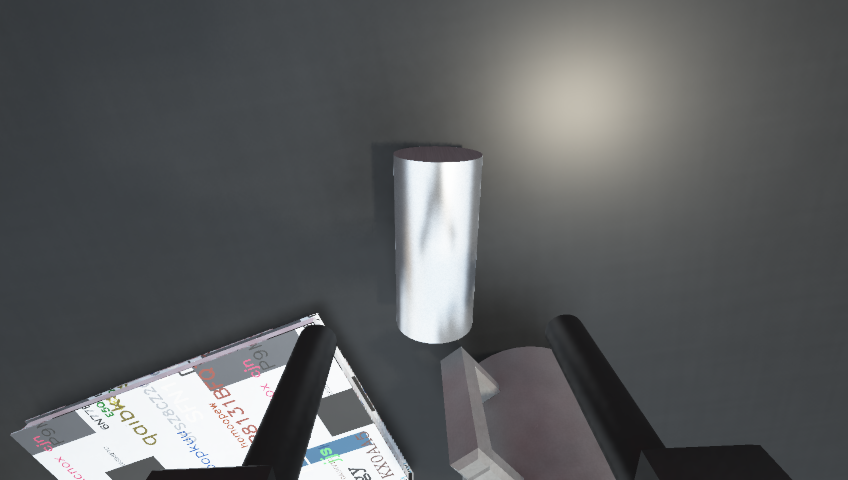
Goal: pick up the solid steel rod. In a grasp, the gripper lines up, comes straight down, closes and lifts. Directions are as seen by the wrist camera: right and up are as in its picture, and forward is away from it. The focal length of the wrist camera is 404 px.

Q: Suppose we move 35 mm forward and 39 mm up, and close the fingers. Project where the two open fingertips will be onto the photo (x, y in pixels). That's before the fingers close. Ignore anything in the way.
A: [356, 218] and [517, 211]

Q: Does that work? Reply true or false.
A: true

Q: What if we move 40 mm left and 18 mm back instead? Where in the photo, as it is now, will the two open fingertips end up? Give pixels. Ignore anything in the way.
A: [176, 352] and [416, 343]

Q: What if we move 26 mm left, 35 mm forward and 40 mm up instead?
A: [292, 215] and [454, 208]
